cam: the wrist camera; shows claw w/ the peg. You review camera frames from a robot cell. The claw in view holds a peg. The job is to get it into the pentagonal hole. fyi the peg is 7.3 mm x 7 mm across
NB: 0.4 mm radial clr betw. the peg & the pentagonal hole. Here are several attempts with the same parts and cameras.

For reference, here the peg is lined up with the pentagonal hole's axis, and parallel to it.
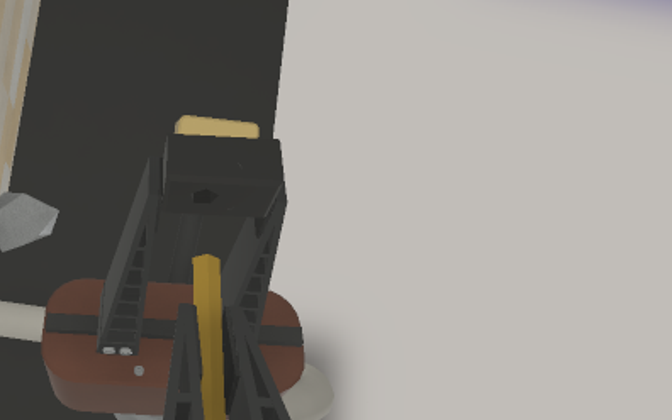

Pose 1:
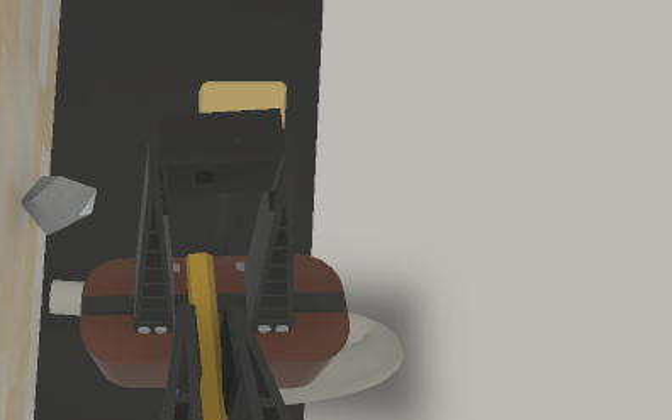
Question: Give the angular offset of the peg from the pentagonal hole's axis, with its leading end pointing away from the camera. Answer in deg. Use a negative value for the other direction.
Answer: -8

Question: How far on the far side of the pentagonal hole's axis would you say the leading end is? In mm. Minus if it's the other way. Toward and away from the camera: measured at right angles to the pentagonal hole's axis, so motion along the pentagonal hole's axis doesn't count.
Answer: +1
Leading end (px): [198, 256]
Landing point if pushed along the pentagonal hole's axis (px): [195, 180]

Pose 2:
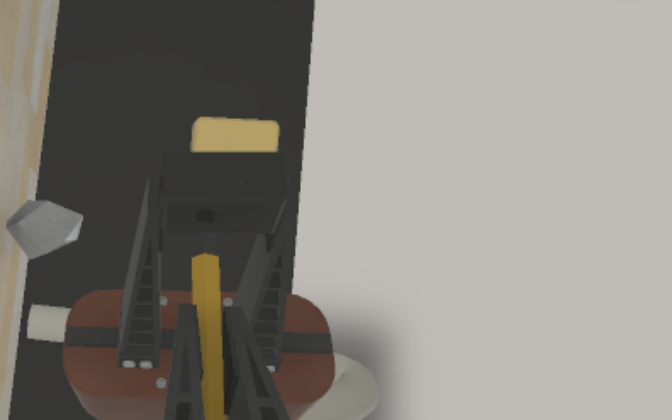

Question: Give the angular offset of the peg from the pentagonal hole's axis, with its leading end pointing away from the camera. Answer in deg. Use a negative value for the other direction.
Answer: -2

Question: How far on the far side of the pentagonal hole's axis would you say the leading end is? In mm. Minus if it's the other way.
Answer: +2
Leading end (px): [205, 258]
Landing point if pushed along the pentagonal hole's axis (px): [204, 220]

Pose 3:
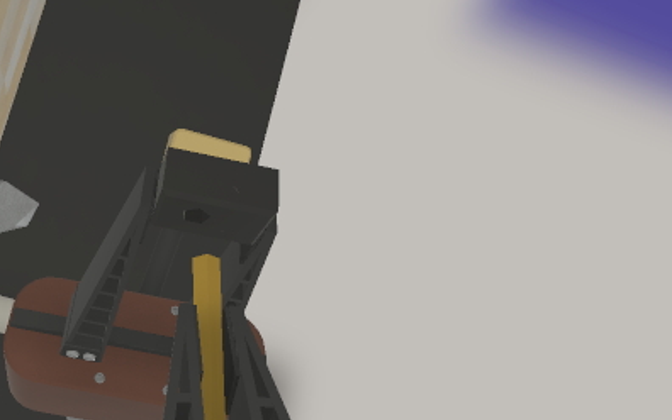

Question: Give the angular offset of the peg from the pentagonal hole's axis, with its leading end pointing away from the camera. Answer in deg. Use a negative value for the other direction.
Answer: -1

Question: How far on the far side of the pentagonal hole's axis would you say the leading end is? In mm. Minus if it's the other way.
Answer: 0
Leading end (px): [205, 260]
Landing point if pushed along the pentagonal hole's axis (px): [209, 217]

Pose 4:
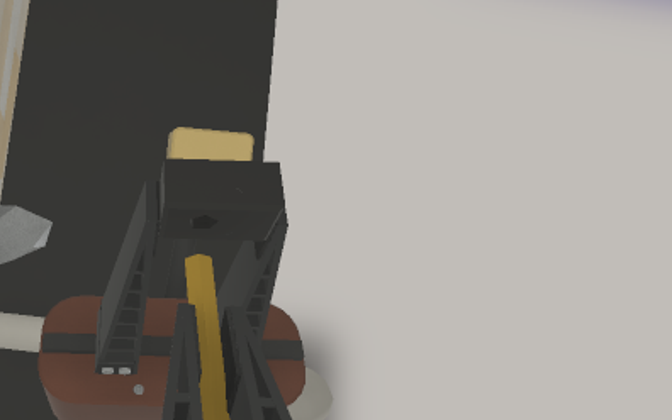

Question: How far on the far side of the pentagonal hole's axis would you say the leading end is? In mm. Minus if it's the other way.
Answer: 0
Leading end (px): [197, 259]
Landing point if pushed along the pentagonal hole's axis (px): [196, 222]
